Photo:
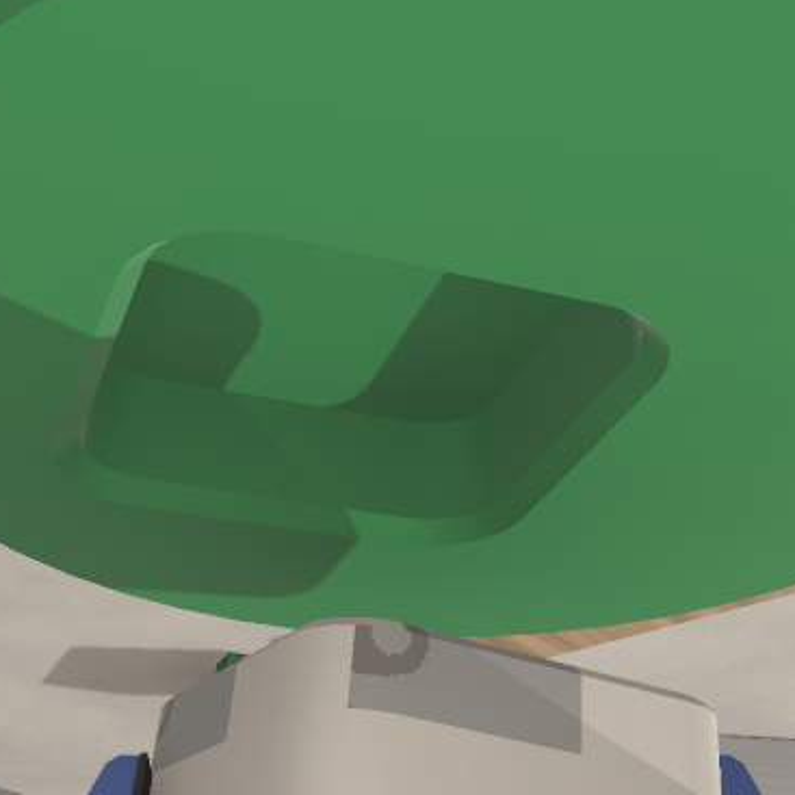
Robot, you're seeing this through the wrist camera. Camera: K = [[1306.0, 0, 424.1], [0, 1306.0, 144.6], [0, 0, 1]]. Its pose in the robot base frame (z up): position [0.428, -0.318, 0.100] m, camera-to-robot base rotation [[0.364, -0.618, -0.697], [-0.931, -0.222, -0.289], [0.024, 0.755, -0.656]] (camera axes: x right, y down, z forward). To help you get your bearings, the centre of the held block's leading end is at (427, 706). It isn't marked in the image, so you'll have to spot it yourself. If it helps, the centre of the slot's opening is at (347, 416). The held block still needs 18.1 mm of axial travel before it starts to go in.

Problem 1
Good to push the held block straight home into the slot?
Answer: Not yet. Tilt the held block's rear end 5 degrees right and 4 degrees toward the camera, pivoting on its leading end. Roll it 9 degrees counterclockwise, as seen from its rear end. Move the held block 7.0 mm left and 20.5 mm toward the camera. Then guide it straight in.

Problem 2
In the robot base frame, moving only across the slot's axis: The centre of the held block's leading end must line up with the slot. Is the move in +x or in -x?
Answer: +x

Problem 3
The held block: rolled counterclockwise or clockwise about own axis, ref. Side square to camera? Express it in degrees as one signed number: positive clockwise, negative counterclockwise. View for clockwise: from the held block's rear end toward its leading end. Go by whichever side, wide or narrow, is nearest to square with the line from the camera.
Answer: 30

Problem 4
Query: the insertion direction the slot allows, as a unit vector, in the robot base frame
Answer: [0.00, 0.00, -1.00]

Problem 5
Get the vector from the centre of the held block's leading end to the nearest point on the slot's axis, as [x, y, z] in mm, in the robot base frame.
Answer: [16.8, 13.7, 0.0]

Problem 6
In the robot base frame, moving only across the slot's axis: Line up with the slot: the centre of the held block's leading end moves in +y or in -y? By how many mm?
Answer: 13.7 mm +y
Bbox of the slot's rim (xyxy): [62, 229, 678, 546]
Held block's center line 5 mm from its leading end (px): (424, 765)
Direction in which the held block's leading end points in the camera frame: [0.06, -0.79, 0.61]
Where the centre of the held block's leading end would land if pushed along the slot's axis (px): (423, 518)
